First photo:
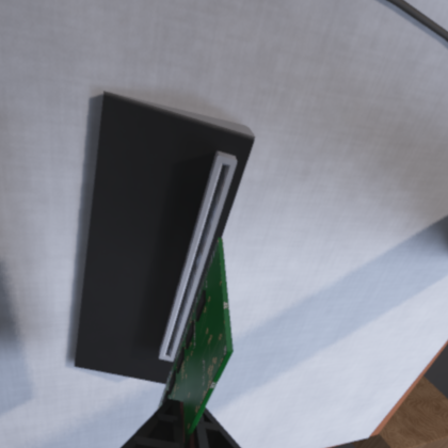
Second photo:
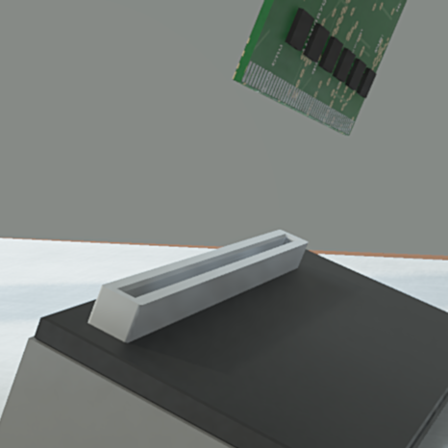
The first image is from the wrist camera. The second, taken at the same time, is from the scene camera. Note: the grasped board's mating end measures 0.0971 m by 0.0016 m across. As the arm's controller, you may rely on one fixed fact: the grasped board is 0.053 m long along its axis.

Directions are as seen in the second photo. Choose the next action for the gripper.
Tilt the grasped board's tail end 6.5° closer to the camera, pivoting on its leading end. Move the grasped board 3.5 mm left and 12.0 mm closer to the camera. Then push it straight in.
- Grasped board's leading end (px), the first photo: (183, 340)
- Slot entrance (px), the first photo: (191, 277)
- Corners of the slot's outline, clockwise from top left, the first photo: (220, 169), (226, 171), (170, 354), (165, 353)
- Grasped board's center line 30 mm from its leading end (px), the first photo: (181, 396)
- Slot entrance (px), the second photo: (225, 259)
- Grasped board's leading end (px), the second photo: (301, 113)
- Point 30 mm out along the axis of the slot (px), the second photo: (278, 124)
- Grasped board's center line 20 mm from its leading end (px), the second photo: (339, 22)
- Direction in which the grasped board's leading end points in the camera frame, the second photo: [-0.35, 0.92, 0.16]
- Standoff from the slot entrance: 32.4 mm
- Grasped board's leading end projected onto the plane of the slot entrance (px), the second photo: (245, 253)
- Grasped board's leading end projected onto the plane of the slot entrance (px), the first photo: (183, 299)
